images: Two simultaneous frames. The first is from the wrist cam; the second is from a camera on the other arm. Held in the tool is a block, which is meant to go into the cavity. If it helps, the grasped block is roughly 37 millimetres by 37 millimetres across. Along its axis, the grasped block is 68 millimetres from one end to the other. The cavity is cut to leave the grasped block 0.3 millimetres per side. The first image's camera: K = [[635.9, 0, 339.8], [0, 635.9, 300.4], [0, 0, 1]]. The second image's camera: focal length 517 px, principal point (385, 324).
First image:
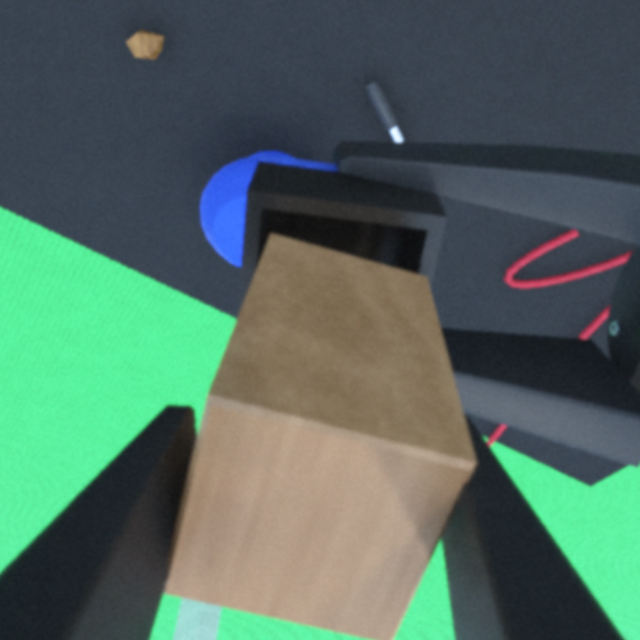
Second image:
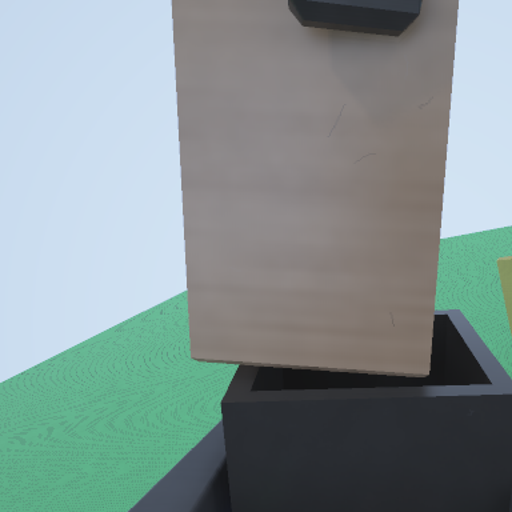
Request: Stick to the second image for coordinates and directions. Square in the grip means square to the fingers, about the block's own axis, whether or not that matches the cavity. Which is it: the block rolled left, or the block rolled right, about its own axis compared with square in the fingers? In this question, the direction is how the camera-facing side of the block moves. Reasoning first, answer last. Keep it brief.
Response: Across its tip, its midline runs from (236, 330) to (422, 342)
Square in the fingers, that would run from (231, 337) to (419, 335)
So it's rolled about 14° left
So: Left
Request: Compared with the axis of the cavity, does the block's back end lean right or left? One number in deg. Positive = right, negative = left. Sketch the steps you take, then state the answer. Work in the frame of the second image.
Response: Tip at (328, 336)
50 mm back along its center line: (335, 42)
If it were straight, that would be at (319, 38)
The difference has a component of 15.3 px right
At about 6.28 px/mm, that's 15.3 / 6.28 = 2.4 mm
Its back end leans asin(2.4 / 50) = 3° that way, so its tip points left
So: +3
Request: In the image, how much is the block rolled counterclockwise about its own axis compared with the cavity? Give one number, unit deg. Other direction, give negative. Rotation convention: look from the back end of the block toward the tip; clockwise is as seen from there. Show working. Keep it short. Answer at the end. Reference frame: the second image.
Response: Across its tip, its midline runs from (236, 330) to (422, 342)
Matched to the cavity, that would run from (233, 334) to (421, 338)
So it's rolled about 8° clockwise
So: -8
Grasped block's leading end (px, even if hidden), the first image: (328, 323)
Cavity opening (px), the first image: (334, 293)
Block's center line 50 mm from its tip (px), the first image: (315, 454)
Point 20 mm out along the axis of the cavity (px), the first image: (334, 336)
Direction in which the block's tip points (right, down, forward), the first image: [0.02, -0.41, 0.91]
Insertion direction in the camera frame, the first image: [-0.01, -0.46, 0.89]
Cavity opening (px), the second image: (368, 345)
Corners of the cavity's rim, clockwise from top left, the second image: (279, 317), (447, 314), (492, 384), (250, 391)
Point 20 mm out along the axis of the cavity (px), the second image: (367, 239)
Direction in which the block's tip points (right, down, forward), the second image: [-0.05, 0.96, 0.27]
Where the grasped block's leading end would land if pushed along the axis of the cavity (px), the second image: (329, 345)
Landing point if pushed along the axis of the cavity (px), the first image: (328, 320)
